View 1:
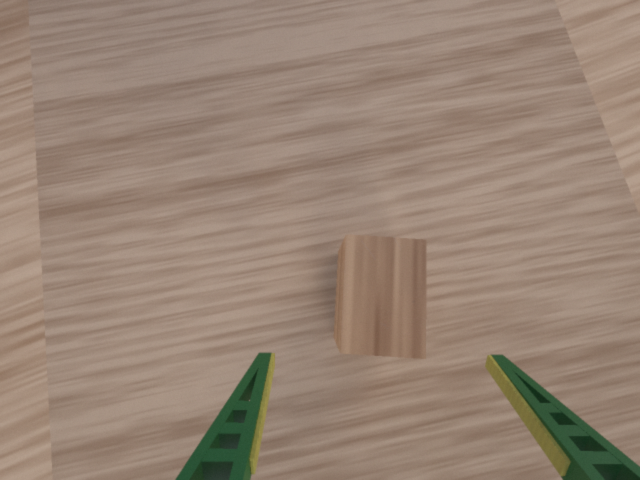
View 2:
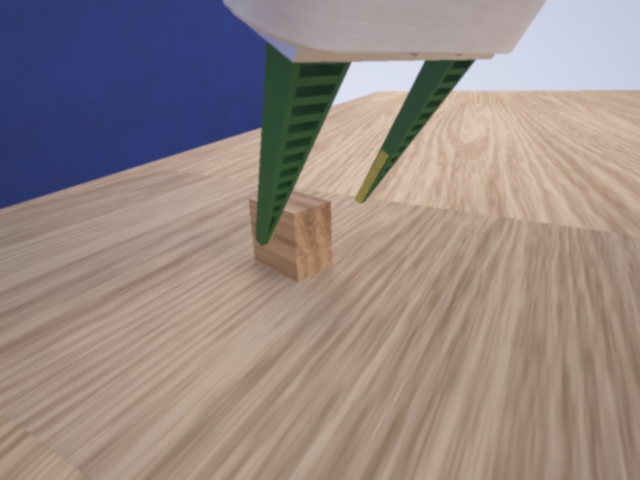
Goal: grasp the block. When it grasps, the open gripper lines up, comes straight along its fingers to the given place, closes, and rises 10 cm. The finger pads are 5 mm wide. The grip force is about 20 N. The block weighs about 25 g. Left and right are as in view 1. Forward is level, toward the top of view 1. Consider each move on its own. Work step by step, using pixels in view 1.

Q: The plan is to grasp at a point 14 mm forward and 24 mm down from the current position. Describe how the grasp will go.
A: Open fingertips: [283, 311] and [452, 313]
Their height above the table: 10 mm
Way in: clear.
The fingers overlap it by 29 mm from their tips.
Width at the pads: 27 mm
Once gripped, the pads press on it head-on.
Weight: about 25 g
Center of mass: [373, 294]
The pads can hold that.
Answer: It's held firmly, and lifts cleanly.

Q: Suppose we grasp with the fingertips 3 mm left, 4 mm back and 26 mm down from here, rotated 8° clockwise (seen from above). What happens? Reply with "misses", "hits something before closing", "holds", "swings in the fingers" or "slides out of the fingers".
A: Open fingertips: [276, 342] and [445, 370]
Their height above the table: 8 mm
Way in: clear.
Between the pads: nothing. They close 4 mm to the side of it.
Answer: misses

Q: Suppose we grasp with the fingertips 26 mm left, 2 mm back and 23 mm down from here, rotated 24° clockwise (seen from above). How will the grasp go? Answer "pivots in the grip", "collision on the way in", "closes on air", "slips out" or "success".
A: Open fingertips: [227, 315] and [384, 392]
Their height above the table: 11 mm
Way in: clear.
Between the pads: nothing. They close 9 mm to the side of it.
Answer: closes on air

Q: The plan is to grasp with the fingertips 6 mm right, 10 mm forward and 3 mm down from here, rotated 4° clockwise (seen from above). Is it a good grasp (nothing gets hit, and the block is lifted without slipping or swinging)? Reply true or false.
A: Open fingertips: [295, 319] and [497, 334]
Their height above the table: 31 mm
Way in: clear.
The fingers overlap it by 11 mm from their tips.
Width at the pads: 27 mm
Once gripped, the pads press on it head-on.
Weight: about 25 g
Center of mass: [373, 294]
The pads can hold that.
Answer: true

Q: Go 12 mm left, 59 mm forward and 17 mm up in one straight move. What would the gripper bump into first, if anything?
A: Path of the gripper's tip: [380, 359] to [346, 171]
Height above the table: 34 mm to 51 mm
Nothing is in the way.
Answer: Nothing

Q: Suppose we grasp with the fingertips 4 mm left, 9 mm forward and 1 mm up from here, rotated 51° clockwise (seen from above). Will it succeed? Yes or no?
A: Open fingertips: [305, 249] and [439, 421]
Their height above the table: 35 mm
Way in: clear.
The fingers overlap it by 6 mm from their tips.
They meet a corner or a slope.
That's too steep for friction to hold.
Answer: No
